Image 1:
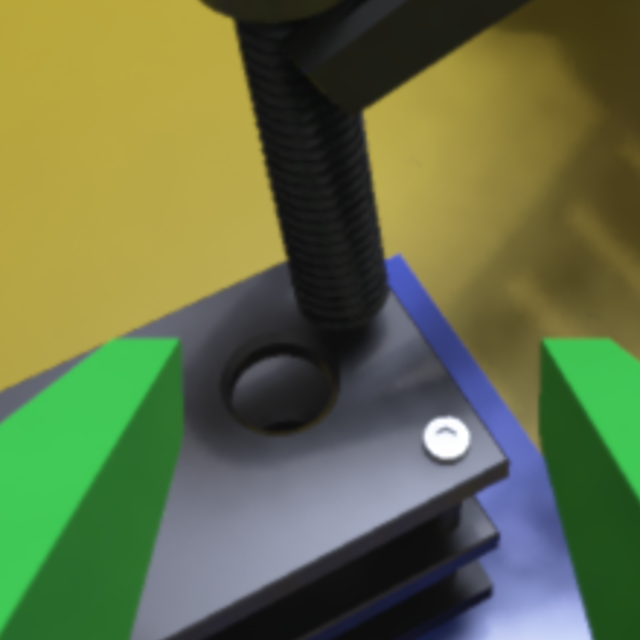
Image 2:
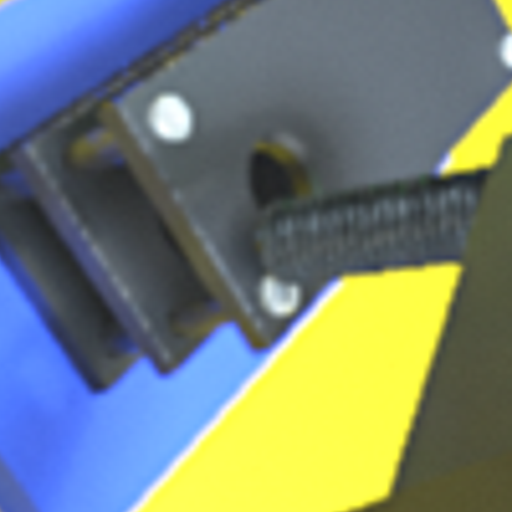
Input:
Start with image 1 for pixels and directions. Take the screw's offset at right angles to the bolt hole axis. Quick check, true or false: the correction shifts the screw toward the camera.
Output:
True

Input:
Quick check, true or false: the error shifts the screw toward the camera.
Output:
False

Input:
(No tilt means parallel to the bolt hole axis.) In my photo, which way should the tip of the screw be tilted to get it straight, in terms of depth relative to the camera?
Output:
Away from the camera

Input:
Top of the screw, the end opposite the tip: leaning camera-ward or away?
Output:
Away

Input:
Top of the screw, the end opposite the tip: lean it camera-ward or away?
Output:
Camera-ward

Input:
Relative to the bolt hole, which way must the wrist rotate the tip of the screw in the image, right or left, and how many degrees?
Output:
Left, 5.0 degrees

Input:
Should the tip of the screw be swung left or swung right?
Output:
It should be swung left.

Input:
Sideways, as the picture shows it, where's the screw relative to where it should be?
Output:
Too far right

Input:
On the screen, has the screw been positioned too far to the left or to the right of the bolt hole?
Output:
It has been positioned too far to the right.

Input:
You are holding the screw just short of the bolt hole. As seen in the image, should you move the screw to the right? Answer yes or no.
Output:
No
